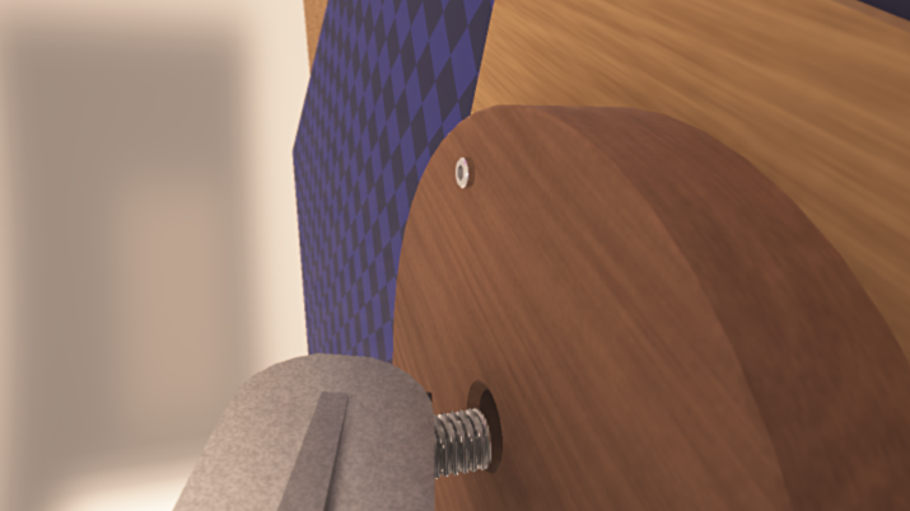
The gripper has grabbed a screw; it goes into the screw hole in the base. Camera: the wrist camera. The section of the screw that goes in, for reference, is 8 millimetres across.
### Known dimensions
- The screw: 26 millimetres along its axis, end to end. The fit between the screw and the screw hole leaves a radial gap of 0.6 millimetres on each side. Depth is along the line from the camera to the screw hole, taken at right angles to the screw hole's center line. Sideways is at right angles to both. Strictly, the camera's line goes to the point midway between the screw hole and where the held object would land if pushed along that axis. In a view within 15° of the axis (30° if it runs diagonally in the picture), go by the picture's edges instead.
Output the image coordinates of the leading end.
(481, 438)

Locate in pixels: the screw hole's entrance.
(483, 425)

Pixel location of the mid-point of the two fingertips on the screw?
(342, 437)

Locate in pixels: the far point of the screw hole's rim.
(471, 427)

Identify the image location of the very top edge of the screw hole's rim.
(477, 390)

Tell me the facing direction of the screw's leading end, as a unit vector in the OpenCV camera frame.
[0.94, -0.03, 0.33]

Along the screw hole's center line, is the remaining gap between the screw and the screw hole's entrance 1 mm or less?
yes

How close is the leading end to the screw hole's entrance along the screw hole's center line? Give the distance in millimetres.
0.2 mm

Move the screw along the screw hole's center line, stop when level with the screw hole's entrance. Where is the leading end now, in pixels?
(482, 438)

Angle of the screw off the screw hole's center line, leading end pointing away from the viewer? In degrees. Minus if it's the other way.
0.0

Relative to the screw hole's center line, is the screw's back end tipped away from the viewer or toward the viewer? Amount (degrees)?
0.0 deg

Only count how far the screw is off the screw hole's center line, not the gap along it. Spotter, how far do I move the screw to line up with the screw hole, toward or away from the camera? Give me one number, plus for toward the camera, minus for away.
+1.3 mm

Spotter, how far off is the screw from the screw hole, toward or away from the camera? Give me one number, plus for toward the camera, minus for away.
-1.3 mm
